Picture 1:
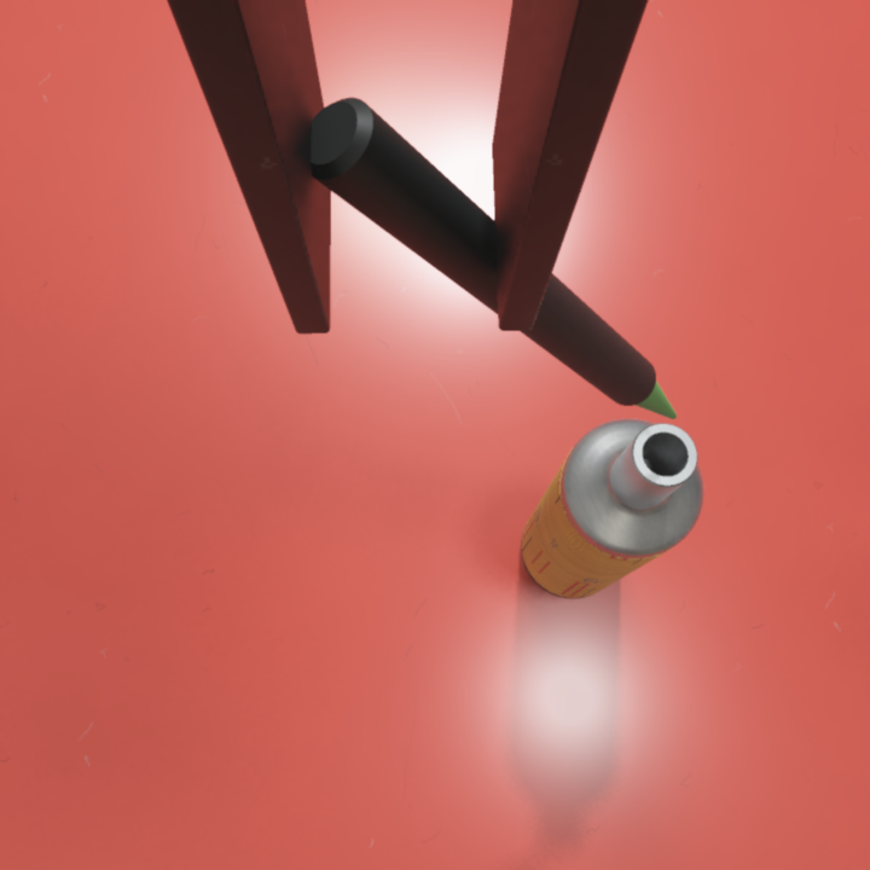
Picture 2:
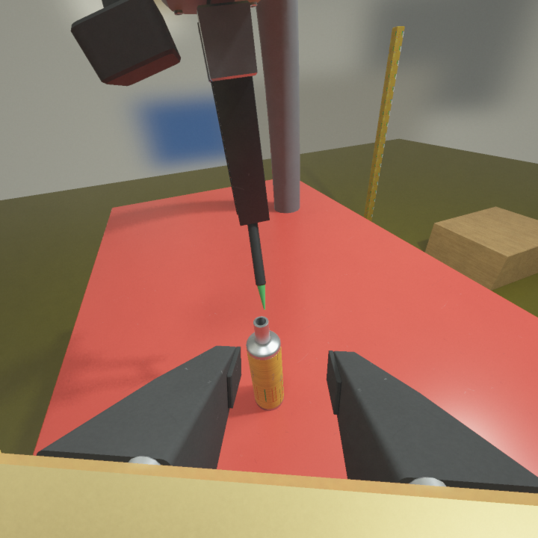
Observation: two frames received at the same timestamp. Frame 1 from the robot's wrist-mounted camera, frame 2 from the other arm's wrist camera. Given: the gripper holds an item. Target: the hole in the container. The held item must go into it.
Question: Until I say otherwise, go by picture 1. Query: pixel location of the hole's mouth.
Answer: (665, 454)
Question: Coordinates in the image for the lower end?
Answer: (673, 416)
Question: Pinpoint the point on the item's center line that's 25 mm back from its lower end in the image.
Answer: (620, 372)
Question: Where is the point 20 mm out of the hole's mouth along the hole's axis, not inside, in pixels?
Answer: (696, 423)
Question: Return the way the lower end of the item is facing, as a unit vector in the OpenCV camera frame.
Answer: [0.54, 0.26, 0.80]
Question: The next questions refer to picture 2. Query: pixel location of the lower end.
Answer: (264, 309)
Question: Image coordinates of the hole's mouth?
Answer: (260, 321)
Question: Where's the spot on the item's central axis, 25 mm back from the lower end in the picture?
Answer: (260, 278)
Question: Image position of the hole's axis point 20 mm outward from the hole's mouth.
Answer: (258, 303)
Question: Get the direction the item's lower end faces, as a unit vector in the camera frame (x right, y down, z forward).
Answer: [0.14, 0.99, 0.03]
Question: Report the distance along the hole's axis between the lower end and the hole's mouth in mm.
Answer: 11 mm
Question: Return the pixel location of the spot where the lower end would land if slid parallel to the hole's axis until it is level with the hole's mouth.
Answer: (265, 319)
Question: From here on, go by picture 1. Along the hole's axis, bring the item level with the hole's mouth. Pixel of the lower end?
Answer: (657, 433)
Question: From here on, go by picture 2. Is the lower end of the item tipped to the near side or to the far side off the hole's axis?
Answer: Near side
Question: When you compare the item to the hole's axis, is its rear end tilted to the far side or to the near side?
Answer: Far side
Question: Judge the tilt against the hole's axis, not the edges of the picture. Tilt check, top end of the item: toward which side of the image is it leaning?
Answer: Left
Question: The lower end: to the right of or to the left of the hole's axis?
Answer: Right
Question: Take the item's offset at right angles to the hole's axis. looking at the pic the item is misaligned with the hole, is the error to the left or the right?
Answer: to the right
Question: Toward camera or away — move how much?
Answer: 1 mm toward the camera.
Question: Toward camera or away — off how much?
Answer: 1 mm away from the camera.
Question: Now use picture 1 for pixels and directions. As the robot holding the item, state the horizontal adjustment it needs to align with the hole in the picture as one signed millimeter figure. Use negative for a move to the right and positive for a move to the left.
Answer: -1 mm
